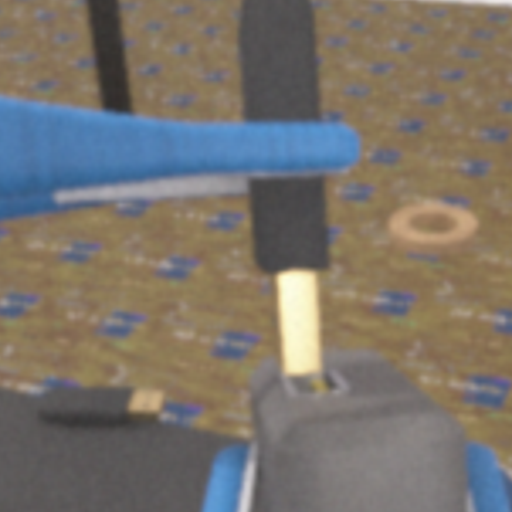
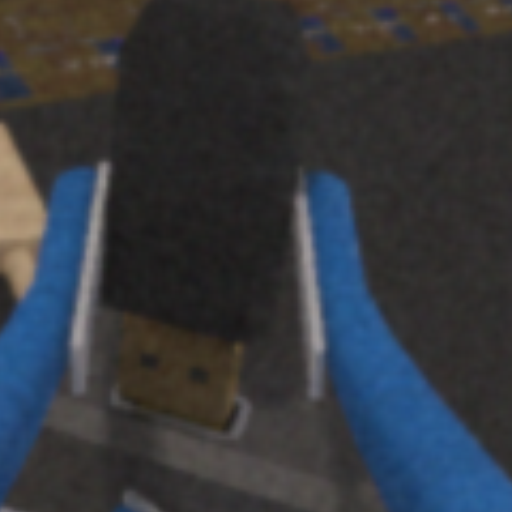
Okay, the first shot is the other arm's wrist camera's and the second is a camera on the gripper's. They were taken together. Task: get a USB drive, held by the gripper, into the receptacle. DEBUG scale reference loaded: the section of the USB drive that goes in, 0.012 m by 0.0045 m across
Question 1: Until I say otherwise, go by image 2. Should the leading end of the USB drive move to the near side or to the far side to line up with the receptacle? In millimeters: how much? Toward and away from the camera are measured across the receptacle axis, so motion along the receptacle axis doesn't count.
far side, 2 mm

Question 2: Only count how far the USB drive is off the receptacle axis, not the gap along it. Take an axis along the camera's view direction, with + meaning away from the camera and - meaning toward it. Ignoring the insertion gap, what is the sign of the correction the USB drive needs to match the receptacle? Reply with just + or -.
+

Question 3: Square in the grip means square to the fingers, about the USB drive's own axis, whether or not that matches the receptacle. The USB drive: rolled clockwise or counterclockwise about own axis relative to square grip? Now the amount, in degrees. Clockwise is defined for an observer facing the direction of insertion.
clockwise, 16°

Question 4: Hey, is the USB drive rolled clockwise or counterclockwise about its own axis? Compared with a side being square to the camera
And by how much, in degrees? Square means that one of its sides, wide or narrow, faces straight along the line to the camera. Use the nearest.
clockwise, 13°

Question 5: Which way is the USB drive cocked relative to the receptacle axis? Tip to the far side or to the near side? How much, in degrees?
0°
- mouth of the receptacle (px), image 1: (313, 381)
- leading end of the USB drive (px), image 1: (297, 365)
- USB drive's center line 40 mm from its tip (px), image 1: (274, 26)
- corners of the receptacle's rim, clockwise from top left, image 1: (287, 374), (326, 370), (341, 390), (298, 394)
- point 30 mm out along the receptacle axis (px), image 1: (297, 131)
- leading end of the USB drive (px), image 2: (175, 397)
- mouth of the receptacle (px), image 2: (180, 402)
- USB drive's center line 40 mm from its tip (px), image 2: (217, 61)
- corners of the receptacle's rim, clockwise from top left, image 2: (134, 370), (242, 404), (229, 435), (117, 400)
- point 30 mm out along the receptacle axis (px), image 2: (213, 165)
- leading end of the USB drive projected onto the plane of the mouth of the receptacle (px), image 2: (173, 412)
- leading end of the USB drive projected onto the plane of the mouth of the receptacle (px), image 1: (298, 382)

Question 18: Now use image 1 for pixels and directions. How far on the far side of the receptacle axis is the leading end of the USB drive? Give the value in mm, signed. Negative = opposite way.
0

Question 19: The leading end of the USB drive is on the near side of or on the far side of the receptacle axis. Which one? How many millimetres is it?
0 mm
